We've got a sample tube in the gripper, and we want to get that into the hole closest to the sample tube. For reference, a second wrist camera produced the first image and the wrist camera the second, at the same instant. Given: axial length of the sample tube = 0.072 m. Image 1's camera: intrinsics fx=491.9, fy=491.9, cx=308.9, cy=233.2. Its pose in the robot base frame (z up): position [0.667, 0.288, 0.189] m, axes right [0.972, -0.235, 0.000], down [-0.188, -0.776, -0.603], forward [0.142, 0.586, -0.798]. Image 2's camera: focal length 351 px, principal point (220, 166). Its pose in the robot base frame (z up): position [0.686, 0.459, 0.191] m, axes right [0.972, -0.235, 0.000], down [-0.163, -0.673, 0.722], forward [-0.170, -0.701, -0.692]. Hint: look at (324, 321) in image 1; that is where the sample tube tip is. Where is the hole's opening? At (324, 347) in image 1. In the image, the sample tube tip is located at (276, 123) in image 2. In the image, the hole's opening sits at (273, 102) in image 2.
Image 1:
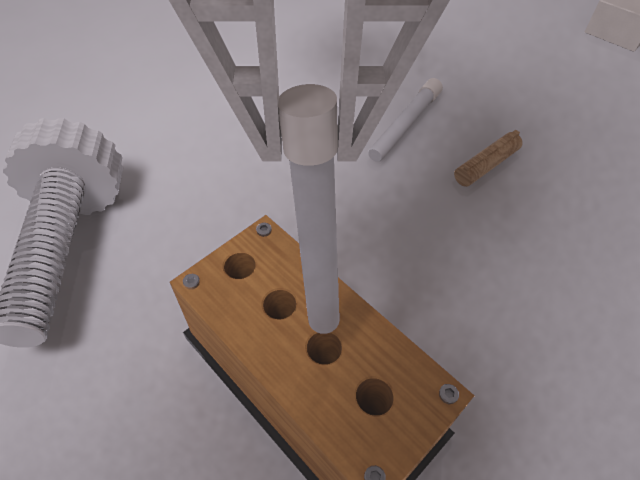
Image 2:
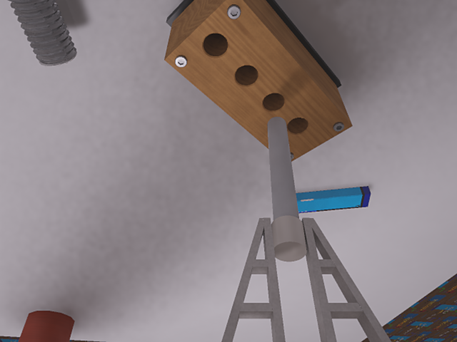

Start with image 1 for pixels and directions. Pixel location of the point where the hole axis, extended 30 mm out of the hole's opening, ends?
(327, 299)
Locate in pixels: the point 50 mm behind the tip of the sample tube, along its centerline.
(314, 193)
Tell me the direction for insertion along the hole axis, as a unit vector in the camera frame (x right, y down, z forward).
[0.00, 0.60, 0.80]
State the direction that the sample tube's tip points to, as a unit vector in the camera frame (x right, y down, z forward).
[0.06, 0.67, 0.74]
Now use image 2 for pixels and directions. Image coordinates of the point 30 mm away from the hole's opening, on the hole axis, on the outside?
(280, 142)
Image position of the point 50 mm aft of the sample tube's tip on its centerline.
(284, 200)
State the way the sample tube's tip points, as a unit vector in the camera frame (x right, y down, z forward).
[0.06, -0.65, 0.76]
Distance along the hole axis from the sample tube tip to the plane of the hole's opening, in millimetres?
17.0 mm
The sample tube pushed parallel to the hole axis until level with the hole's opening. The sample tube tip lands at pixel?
(272, 102)
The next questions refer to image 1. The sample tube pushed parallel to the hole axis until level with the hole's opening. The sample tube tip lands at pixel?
(322, 346)
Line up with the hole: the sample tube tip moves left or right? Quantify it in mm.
right, 0.5 mm
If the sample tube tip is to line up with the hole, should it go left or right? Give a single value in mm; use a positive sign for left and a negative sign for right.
-0.5
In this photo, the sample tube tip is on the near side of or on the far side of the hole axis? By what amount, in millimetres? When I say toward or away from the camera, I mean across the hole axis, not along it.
far side, 0.2 mm
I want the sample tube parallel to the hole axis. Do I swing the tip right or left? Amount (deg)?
left, 4°
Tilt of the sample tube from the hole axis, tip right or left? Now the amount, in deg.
right, 4°
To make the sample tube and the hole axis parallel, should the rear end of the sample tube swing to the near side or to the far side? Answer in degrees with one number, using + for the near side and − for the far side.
5
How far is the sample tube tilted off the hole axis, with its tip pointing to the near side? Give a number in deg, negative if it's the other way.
5
